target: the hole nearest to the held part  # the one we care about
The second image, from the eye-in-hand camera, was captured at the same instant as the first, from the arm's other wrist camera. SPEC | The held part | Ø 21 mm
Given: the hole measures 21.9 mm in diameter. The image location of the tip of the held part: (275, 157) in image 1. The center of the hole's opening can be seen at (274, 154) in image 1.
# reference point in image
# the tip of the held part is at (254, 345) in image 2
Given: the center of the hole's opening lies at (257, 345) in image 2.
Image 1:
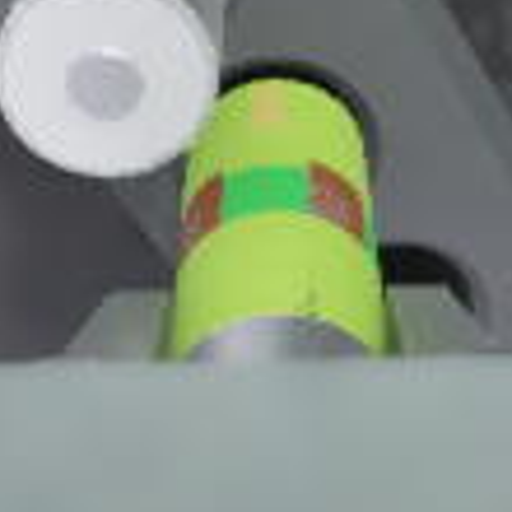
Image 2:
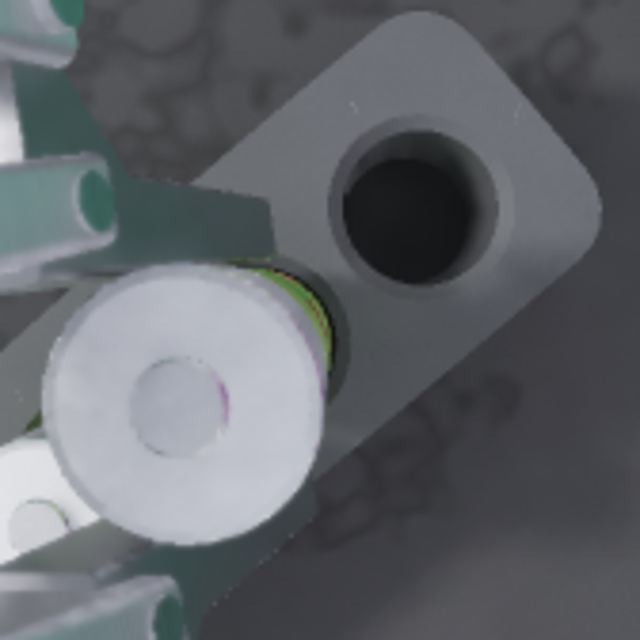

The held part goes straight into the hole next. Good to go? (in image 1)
Yes. It's lined up and straight, so push it straight in.
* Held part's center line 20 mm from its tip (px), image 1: (277, 246)
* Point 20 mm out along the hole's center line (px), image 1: (275, 243)
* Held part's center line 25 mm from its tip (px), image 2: (237, 359)
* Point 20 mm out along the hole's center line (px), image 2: (244, 356)
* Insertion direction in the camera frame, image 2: [0.09, -0.08, 0.99]
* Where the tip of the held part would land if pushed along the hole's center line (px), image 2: (254, 344)
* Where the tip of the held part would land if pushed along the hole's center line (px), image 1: (275, 152)
